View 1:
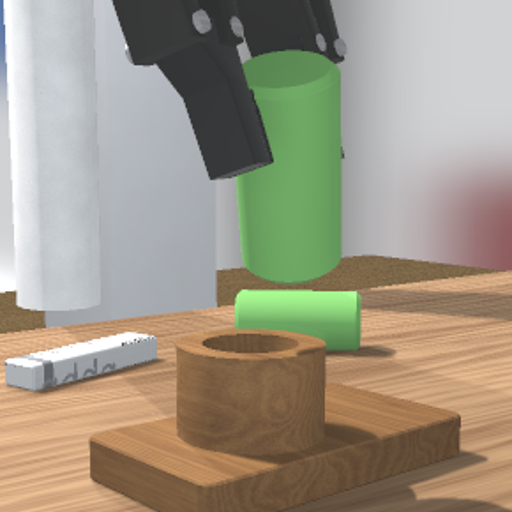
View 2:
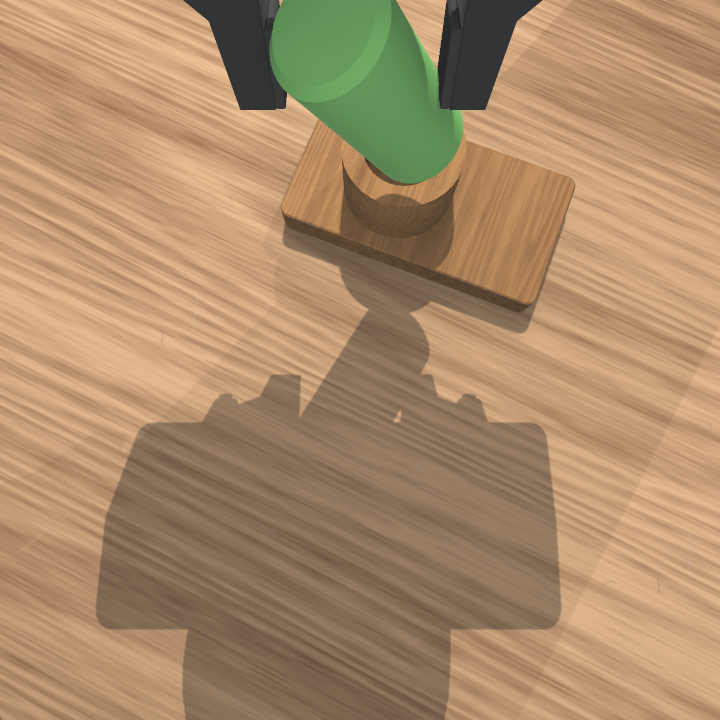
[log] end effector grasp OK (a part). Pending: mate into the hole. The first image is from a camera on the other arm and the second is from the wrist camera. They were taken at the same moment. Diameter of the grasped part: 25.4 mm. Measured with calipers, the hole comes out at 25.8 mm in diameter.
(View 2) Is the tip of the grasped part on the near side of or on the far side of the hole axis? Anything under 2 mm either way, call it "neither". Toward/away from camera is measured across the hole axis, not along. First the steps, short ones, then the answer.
View 2: tip at (418, 138), hole at (403, 147)
View 1: tip at (291, 260), hole at (250, 343)
Let g be the gap along the axis, d the offset away from view 2's camera, and s the offset to the right in view 2
s ≈ 3.8 mm
In view 2 it looks 2.8 mm out along the axis: 0.52 g + 0.85 d - 0.02 s = 2.8
In view 1 it looks 21.4 mm out along the axis: 0.98 g + 0.12 d + 0.16 s = 21.4
Solving: g = 22.5 mm, d = -10.4 mm
So: near side
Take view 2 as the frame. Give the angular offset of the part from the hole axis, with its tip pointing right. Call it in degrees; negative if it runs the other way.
23
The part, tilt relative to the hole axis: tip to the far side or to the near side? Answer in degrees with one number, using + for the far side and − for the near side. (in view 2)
13
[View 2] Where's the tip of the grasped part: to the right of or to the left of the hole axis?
right
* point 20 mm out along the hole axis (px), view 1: (250, 268)
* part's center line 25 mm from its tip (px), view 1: (288, 175)
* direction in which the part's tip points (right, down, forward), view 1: [0.14, 0.81, 0.57]
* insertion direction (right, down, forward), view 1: [0.02, 0.99, 0.16]
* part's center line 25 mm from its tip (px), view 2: (382, 95)
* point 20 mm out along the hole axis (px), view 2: (409, 107)
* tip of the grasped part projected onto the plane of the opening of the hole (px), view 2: (411, 179)
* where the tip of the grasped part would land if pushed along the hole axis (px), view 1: (291, 345)
